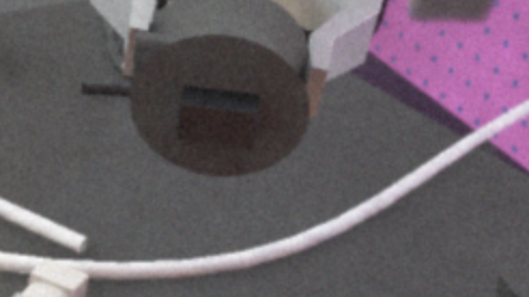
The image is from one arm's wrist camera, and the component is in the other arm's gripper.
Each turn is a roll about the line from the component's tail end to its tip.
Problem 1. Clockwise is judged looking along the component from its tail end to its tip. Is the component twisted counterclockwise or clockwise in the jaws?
clockwise

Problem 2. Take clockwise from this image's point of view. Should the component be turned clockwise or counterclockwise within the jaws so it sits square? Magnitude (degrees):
clockwise, 6 deg
